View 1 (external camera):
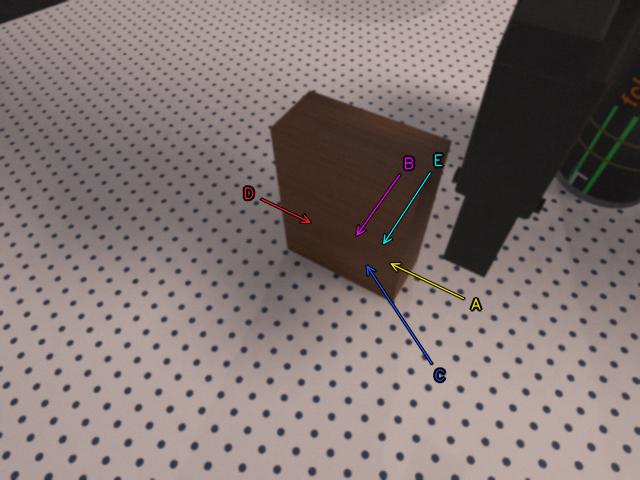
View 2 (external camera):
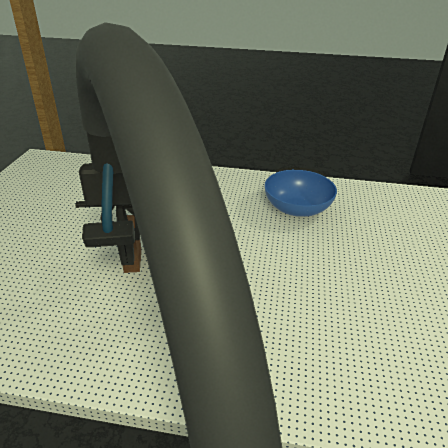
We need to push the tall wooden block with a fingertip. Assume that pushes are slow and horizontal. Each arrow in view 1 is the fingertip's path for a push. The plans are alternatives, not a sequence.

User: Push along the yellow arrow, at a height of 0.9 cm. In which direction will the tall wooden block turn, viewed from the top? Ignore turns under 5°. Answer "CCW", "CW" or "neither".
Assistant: neither

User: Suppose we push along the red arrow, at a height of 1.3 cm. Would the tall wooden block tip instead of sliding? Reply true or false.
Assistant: false
